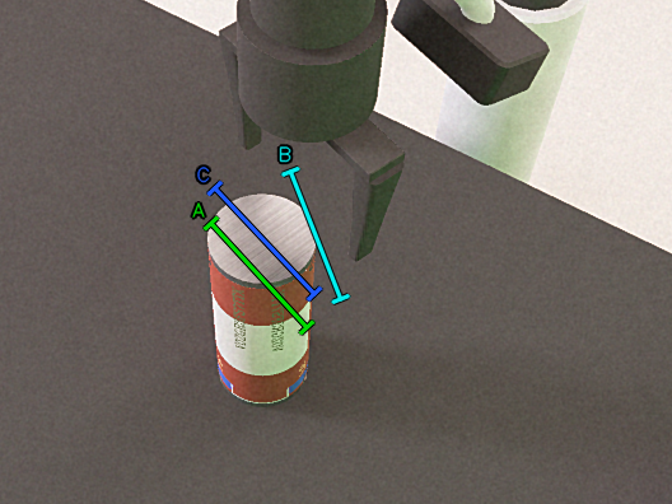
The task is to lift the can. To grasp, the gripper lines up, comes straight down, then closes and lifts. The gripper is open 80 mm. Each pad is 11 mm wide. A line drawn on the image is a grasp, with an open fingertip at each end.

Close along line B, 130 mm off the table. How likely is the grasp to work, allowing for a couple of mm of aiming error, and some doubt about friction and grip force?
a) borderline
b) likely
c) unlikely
c
